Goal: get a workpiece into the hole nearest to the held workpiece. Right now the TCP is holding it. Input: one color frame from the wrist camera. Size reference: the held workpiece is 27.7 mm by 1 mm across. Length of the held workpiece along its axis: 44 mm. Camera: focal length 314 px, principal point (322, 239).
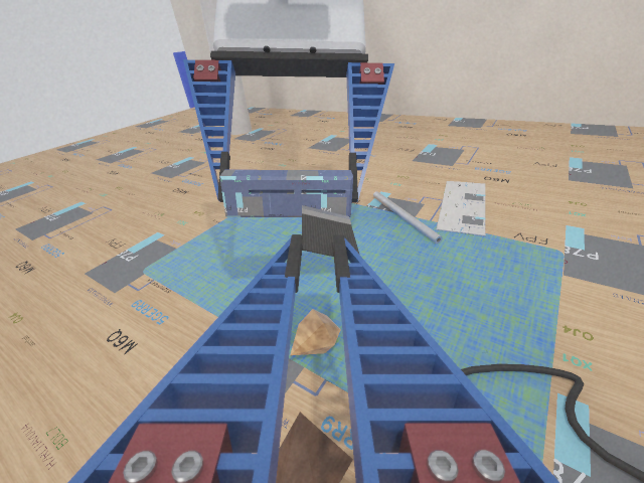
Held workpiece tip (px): (325, 211)
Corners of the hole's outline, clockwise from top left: (301, 190), (346, 190), (345, 193), (301, 193)
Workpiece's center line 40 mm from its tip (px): (331, 250)
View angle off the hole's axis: 20°
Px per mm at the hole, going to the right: 1.5
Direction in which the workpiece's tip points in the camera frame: [-0.06, -0.52, 0.85]
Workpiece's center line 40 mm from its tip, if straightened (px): (329, 247)
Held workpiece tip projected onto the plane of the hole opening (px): (323, 192)
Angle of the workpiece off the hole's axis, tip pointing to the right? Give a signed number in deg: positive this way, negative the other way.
-1
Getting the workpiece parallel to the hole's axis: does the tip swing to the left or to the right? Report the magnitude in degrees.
Right, 1°
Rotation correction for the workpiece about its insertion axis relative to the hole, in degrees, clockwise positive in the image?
-15
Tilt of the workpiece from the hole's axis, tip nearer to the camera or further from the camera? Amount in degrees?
Nearer, 2°
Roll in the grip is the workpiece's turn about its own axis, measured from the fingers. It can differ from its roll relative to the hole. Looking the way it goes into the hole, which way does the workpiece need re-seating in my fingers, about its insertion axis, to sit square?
Counterclockwise
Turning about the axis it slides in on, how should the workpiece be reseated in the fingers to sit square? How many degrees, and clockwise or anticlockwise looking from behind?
15 degrees anticlockwise
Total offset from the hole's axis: 0.1 mm
